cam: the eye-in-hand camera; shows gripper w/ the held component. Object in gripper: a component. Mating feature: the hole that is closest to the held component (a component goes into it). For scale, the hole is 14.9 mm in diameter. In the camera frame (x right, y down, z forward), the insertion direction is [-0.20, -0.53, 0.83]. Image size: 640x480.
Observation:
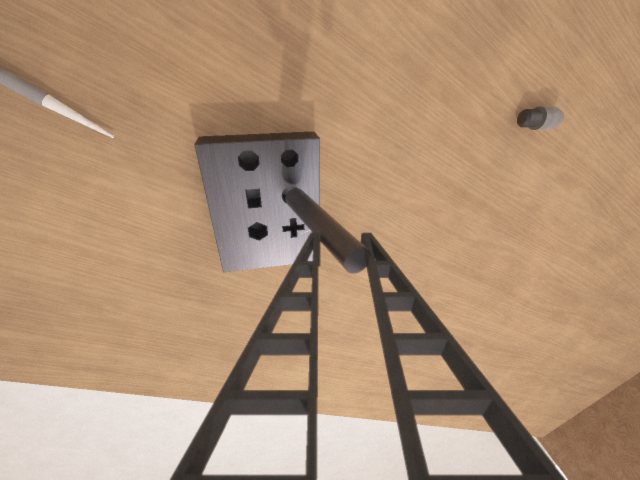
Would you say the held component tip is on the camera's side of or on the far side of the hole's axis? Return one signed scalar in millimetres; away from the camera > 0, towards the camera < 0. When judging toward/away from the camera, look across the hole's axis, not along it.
-3.3
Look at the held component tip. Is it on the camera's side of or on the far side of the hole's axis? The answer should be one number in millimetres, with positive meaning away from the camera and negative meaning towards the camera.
-3.3
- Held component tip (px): (295, 197)
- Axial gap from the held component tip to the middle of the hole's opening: 12.4 mm
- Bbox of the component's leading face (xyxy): [285, 187, 304, 207]
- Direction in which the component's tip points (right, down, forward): [-0.40, -0.45, 0.80]
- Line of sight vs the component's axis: 28°
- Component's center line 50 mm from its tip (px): (325, 227)
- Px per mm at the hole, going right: 1.4
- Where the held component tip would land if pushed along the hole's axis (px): (293, 190)
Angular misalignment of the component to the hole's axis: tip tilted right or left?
Left
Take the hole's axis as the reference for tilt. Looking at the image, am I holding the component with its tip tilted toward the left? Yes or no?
Yes
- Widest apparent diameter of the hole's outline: 20 px
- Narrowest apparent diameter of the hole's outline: 19 px
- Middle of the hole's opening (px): (291, 195)
